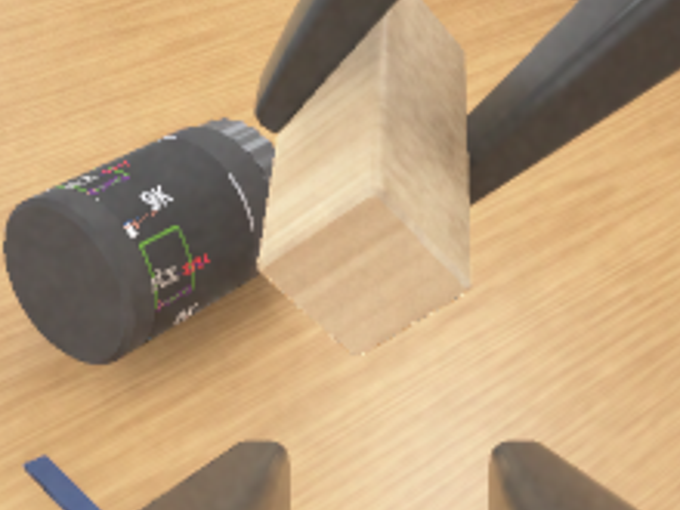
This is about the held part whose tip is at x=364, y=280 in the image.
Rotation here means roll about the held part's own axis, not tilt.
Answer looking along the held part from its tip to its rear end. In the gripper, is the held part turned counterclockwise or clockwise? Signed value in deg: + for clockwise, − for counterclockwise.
11
